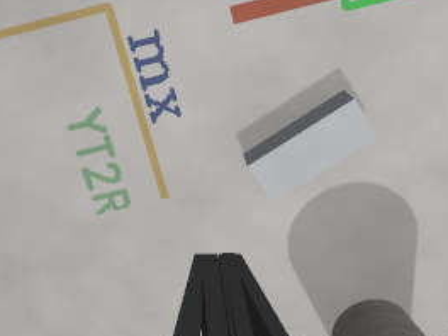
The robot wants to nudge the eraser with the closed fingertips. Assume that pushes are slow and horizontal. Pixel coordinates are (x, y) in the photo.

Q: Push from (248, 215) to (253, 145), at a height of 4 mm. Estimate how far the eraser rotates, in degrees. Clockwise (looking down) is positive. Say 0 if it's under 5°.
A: 28
